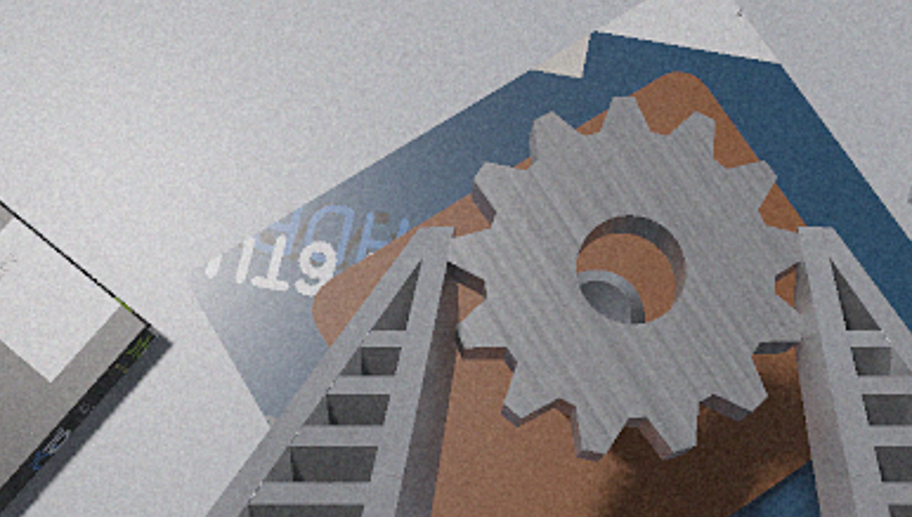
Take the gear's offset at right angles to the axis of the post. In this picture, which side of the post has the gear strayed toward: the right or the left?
It has strayed toward the right.
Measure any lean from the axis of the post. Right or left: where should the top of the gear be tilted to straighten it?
left
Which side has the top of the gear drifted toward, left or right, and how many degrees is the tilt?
Right, 5°
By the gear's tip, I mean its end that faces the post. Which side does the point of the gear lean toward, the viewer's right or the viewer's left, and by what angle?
The viewer's left, 5°
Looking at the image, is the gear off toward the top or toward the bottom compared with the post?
It's off toward the top of the image.
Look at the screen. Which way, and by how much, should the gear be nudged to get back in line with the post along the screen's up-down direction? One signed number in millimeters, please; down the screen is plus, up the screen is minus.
+1.8 mm
